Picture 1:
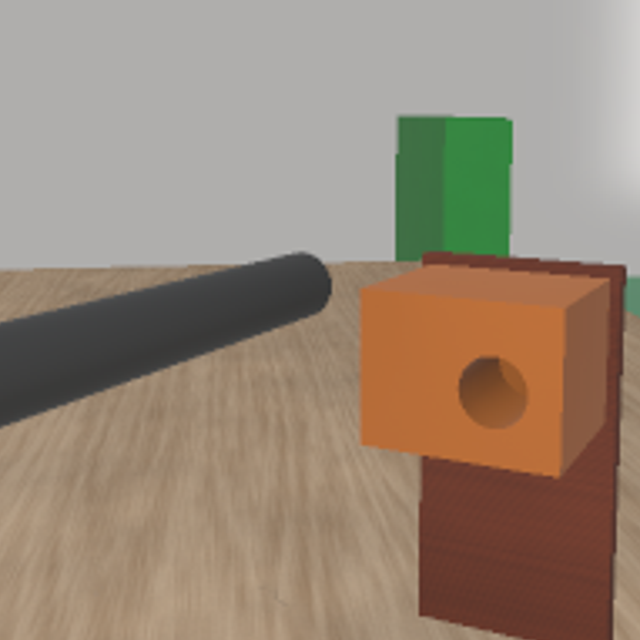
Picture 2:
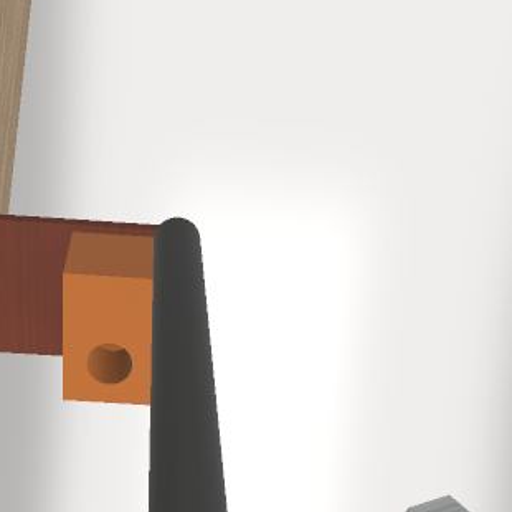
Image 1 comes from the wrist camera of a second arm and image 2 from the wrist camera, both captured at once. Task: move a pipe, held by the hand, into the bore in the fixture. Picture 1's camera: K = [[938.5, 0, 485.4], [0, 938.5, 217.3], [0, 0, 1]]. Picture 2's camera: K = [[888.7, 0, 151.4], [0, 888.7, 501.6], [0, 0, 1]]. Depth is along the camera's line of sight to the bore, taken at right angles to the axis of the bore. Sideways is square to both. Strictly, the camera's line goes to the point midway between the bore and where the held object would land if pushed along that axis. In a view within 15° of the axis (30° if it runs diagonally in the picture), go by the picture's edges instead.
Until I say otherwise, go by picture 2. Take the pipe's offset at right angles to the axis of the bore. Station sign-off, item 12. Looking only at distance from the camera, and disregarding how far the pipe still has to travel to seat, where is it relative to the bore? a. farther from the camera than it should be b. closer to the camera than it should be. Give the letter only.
b
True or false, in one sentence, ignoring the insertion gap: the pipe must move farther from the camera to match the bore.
True, it must move farther from the camera.
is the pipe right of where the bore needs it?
yes
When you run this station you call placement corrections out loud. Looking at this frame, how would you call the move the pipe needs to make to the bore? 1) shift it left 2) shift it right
1
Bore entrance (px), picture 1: [492, 392]
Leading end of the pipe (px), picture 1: [303, 284]
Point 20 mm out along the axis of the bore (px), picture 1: [446, 427]
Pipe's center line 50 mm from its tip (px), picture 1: [105, 343]
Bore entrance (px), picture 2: [109, 364]
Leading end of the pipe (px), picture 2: [176, 240]
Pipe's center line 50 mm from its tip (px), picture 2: [180, 323]
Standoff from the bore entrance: 1.1 mm
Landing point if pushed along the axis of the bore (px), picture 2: [176, 238]
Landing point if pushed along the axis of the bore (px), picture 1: [306, 283]
